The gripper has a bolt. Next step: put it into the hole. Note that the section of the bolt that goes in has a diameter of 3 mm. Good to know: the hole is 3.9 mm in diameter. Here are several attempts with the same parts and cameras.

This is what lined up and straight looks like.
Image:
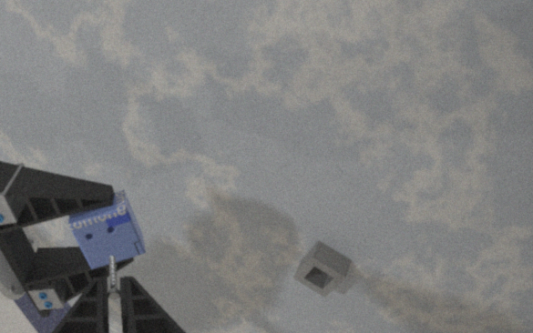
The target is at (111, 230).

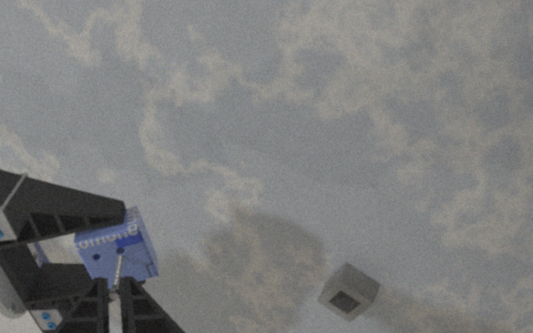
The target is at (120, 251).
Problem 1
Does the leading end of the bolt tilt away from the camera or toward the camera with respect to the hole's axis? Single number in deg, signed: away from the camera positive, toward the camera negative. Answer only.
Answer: 0
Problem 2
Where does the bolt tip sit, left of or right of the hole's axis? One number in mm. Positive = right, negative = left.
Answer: 0.1
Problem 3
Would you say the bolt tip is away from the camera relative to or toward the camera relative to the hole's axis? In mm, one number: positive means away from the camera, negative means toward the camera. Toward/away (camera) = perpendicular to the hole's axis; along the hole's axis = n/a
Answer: 3.6
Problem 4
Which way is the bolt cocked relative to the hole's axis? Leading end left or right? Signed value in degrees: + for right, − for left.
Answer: 6

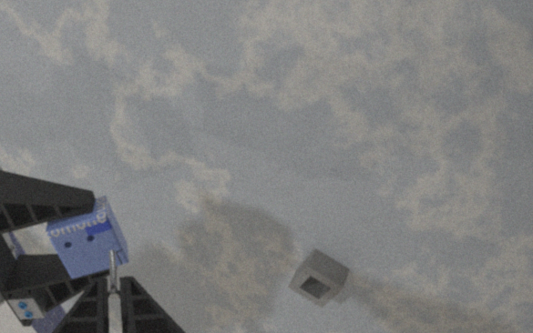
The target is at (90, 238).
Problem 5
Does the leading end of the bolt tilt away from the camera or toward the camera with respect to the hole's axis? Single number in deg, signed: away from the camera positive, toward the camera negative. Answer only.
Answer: -10
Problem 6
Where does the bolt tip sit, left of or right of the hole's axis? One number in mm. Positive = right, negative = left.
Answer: 9.8
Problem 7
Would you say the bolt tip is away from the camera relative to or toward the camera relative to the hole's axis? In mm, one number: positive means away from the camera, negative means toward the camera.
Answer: 0.1
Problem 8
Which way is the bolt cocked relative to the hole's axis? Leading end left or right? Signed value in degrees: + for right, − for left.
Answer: 0

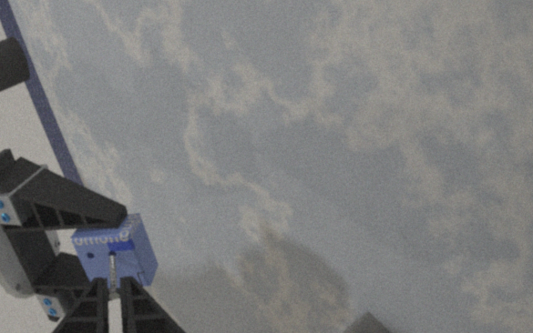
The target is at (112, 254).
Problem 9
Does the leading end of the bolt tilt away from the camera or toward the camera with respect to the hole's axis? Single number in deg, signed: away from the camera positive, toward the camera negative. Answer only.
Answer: 9
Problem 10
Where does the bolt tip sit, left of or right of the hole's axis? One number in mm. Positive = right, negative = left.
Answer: 0.6
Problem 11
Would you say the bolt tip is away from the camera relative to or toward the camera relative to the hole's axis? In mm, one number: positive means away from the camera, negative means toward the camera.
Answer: 1.3
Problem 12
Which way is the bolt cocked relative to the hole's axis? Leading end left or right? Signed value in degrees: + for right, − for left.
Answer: -18

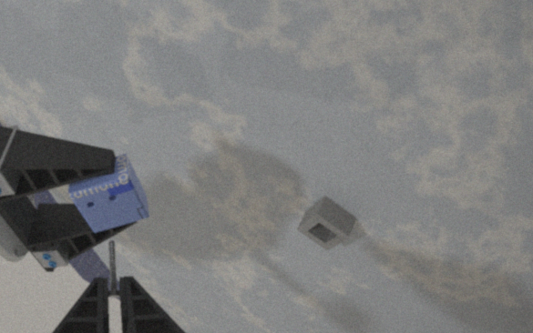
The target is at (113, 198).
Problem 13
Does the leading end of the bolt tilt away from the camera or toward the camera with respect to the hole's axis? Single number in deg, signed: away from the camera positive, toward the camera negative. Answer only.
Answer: -16
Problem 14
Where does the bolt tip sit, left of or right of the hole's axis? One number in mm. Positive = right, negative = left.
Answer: -1.8
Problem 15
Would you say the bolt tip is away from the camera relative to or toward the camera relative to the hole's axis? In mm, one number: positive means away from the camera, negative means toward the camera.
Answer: 0.2
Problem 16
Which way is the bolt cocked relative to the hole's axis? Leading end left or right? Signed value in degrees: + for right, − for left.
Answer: 0

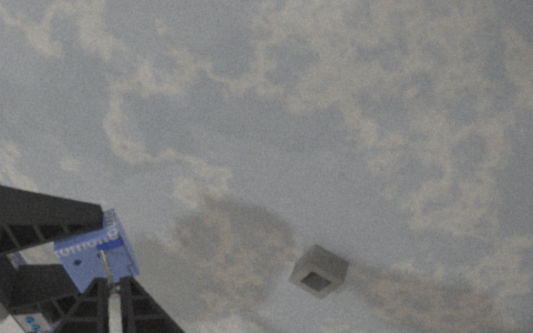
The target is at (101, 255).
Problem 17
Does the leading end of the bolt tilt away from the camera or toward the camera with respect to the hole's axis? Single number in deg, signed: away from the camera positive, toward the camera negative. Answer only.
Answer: -7
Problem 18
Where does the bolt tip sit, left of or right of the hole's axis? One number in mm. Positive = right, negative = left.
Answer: 0.4
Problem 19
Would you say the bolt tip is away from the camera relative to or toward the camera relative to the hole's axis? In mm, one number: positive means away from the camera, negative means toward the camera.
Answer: -2.8
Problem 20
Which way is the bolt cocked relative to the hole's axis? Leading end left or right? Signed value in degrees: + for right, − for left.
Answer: -6

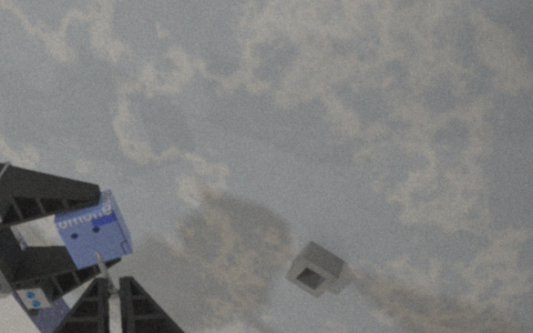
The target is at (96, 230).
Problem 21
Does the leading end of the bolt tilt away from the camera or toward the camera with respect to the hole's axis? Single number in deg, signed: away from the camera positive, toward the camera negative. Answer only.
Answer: -8
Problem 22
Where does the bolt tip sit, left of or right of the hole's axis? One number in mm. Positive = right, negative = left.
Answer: 0.2
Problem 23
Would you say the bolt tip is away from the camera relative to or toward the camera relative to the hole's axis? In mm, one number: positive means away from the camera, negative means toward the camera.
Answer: -2.0
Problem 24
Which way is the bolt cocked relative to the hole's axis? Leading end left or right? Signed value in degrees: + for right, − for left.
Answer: -17

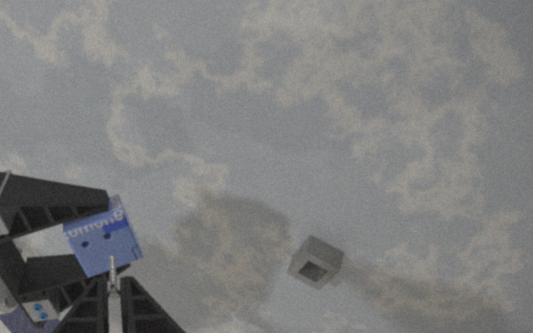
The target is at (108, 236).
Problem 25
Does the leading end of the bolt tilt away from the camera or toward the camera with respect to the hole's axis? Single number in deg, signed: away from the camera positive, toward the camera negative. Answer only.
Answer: 1
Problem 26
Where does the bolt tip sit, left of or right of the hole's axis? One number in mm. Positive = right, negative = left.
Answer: 0.1
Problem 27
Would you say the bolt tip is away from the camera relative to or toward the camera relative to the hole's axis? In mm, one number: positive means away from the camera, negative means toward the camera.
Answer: 1.6
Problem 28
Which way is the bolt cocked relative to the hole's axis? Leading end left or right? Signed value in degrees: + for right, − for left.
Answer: 5
